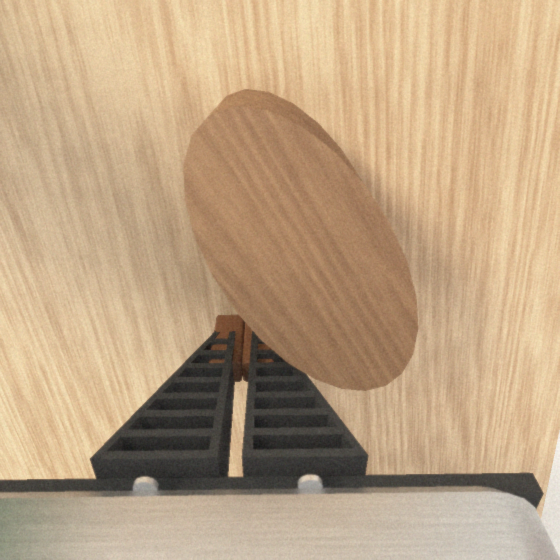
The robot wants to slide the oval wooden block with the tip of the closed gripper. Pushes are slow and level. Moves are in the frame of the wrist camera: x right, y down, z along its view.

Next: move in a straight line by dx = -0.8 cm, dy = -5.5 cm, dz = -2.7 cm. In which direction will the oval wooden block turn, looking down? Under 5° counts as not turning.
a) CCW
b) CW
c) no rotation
b
